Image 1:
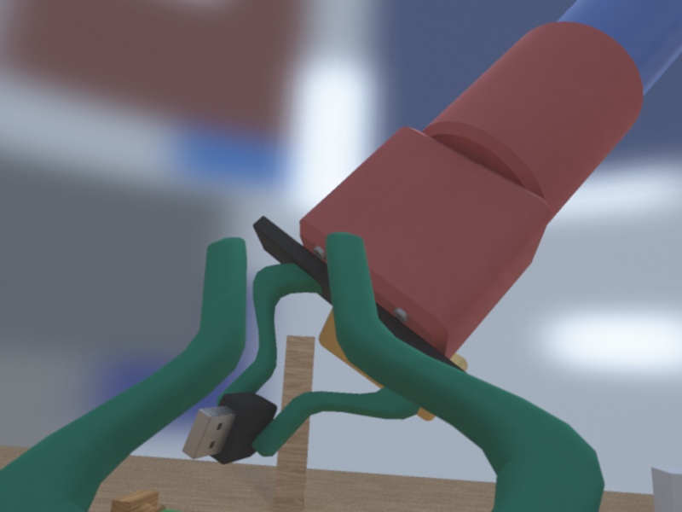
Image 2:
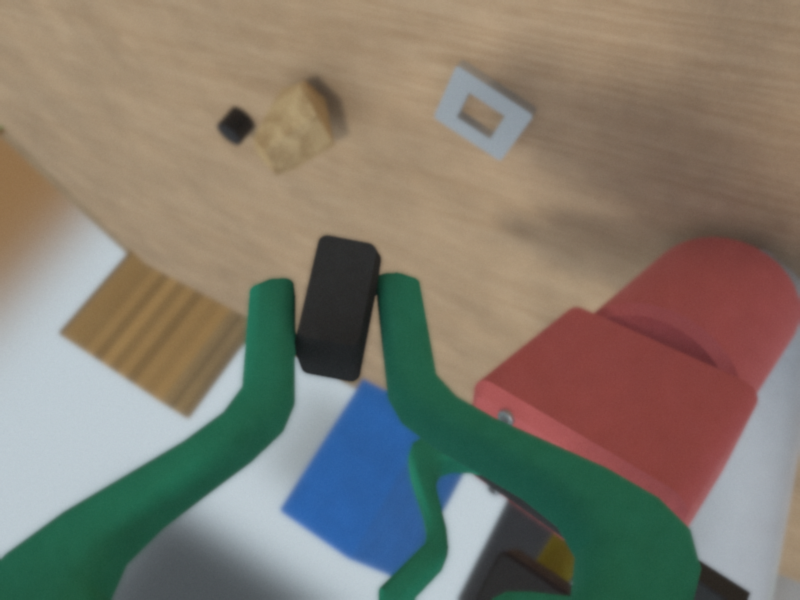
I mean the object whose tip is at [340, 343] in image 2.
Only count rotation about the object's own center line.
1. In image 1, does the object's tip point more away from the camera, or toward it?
Toward

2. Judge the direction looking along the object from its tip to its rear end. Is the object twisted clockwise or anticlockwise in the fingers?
Anticlockwise

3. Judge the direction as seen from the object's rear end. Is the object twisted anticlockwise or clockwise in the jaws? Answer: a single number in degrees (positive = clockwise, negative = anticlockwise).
14

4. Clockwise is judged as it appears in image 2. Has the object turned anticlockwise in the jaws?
No
